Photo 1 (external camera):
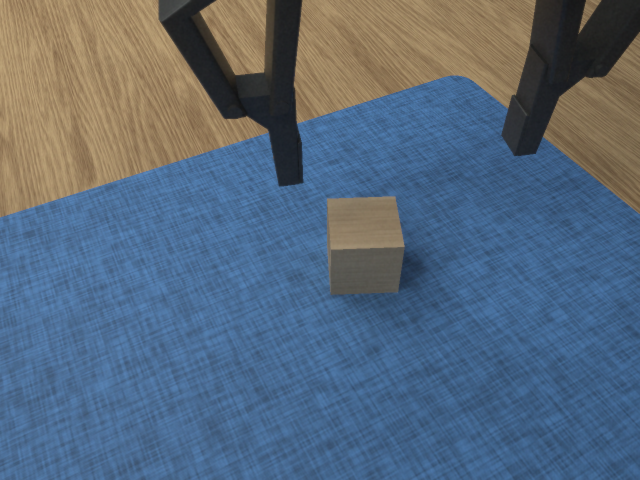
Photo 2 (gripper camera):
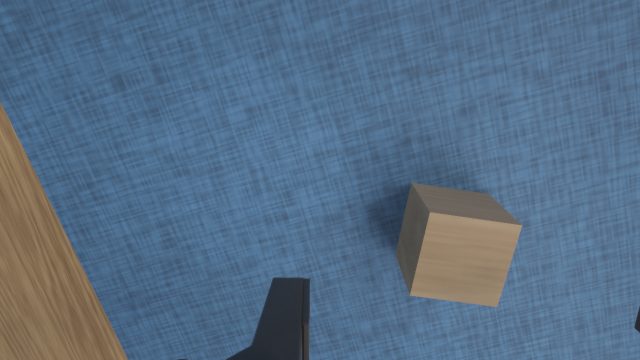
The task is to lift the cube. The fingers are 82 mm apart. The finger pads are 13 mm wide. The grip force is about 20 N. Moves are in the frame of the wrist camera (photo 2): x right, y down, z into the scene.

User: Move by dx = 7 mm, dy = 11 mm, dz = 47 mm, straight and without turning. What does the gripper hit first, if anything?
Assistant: Nothing
